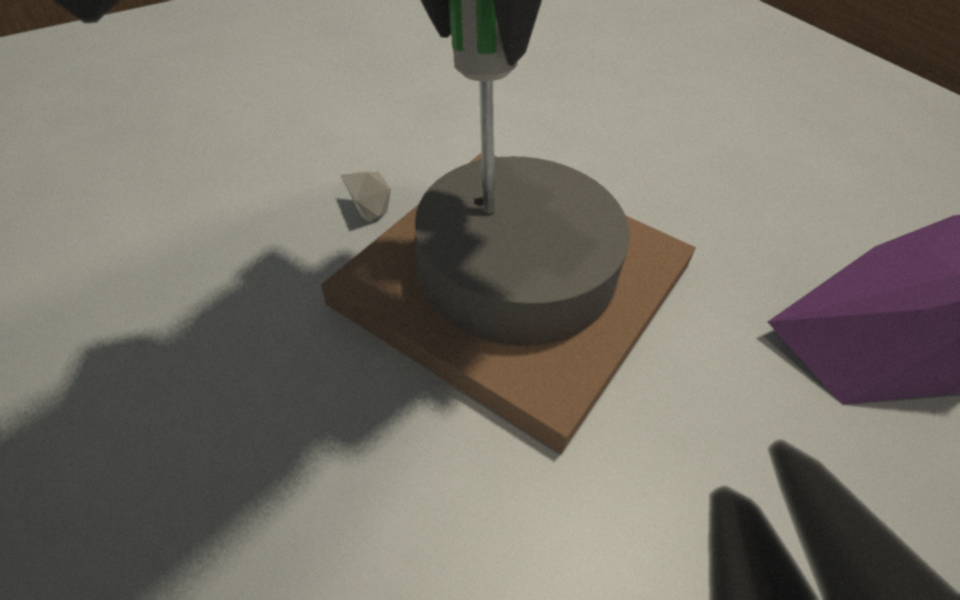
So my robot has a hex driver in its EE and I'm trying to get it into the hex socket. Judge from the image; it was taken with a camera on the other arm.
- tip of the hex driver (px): (489, 211)
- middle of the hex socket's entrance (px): (479, 201)
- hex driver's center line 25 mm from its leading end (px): (487, 152)
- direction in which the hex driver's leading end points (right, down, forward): [0.03, 0.77, 0.63]
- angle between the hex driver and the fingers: 20°

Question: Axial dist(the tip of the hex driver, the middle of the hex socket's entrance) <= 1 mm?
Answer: yes
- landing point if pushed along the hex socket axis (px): (489, 212)

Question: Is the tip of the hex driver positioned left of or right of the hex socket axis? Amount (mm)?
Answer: right, 3.9 mm

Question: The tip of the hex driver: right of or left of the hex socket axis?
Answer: right

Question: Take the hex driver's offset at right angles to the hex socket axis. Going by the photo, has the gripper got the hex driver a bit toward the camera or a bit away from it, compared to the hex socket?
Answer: A bit toward the camera, 6.1 mm.

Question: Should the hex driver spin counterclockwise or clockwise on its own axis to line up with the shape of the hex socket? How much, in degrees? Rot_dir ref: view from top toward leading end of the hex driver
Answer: Unclear from this view: somewhere between 11° clockwise and 19° counterclockwise. A closer look or another angle would help.

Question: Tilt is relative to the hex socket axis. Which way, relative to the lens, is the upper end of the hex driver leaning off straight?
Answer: Away from the lens

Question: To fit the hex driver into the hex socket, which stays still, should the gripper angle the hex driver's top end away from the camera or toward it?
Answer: Angle the top end 10 degrees toward the camera.

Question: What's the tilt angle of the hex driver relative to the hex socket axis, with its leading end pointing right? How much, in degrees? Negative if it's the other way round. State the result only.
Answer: 4

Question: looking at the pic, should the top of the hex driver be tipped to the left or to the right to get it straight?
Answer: right
